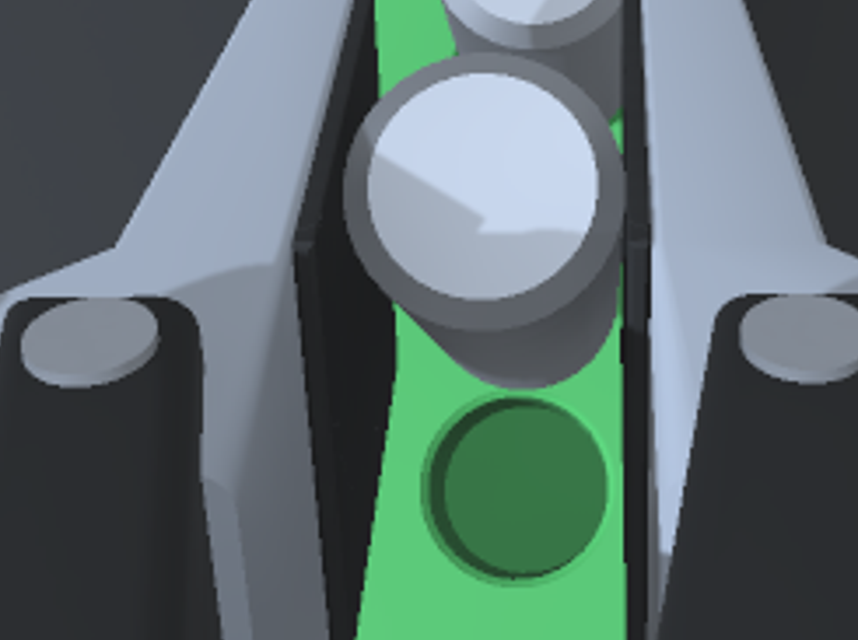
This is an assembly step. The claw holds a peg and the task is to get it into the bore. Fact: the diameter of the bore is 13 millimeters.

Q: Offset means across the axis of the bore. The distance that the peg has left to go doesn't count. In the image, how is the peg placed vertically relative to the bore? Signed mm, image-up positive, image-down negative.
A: +12 mm
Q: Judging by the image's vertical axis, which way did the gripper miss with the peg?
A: Up
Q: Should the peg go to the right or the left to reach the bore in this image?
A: The left
